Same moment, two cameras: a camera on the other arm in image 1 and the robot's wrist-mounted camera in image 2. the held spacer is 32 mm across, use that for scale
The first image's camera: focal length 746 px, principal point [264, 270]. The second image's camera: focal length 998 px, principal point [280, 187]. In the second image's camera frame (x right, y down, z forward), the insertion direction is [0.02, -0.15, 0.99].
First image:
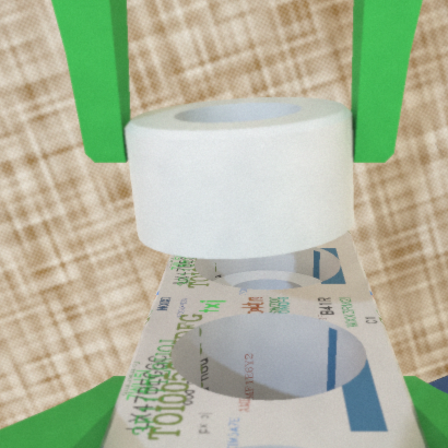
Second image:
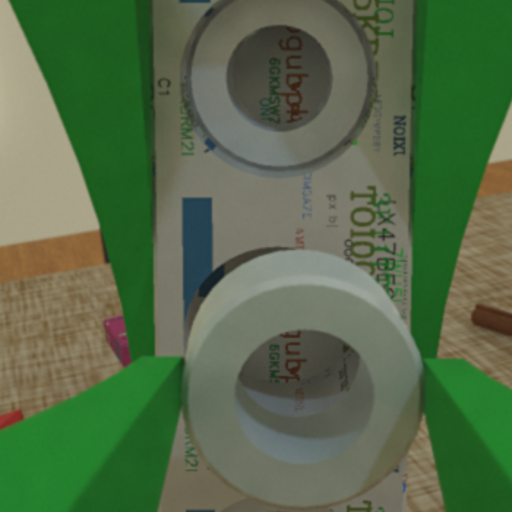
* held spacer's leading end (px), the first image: [245, 223]
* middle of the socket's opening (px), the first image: [268, 351]
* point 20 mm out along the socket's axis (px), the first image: [268, 235]
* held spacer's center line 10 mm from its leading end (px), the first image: [241, 156]
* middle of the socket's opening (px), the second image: [277, 339]
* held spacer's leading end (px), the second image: [297, 357]
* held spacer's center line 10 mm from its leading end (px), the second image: [301, 380]
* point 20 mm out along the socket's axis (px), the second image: [274, 379]
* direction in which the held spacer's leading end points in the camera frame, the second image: [-0.04, -0.15, 0.99]
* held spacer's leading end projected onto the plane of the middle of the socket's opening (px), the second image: [298, 312]
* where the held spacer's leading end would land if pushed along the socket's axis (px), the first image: [247, 364]
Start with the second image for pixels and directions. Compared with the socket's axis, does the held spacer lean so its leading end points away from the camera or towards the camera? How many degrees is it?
0°
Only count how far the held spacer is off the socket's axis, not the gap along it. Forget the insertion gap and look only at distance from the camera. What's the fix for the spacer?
Move it away from the camera.
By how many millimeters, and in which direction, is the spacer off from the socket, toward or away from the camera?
4.9 mm toward the camera
